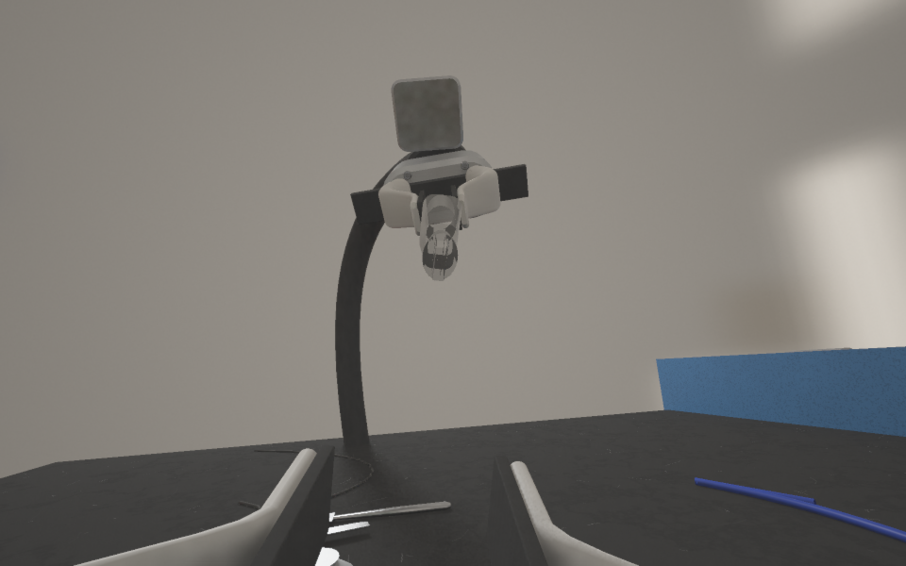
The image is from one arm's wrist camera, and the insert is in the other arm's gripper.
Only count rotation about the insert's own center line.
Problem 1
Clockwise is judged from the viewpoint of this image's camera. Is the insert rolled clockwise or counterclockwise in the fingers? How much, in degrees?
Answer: Clockwise, 16.2°

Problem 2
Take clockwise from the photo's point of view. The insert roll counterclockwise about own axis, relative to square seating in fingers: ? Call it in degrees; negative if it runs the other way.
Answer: -16.2

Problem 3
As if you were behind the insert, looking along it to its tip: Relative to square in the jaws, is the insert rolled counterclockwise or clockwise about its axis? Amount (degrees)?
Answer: Counterclockwise, 16.2°

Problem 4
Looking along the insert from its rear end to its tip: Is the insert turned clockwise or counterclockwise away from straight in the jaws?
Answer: Counterclockwise
